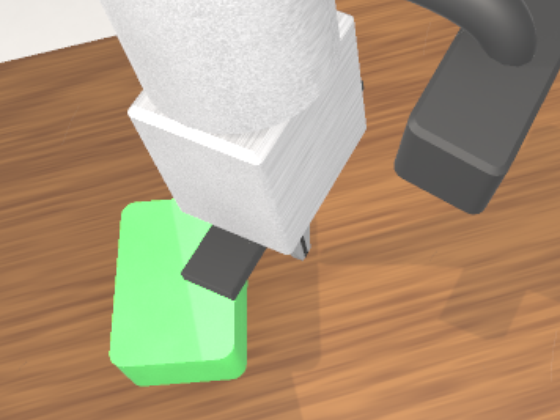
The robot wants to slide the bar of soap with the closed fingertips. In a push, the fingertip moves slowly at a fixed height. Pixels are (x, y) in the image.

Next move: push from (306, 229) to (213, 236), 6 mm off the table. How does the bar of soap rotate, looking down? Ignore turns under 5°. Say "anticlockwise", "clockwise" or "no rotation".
anticlockwise
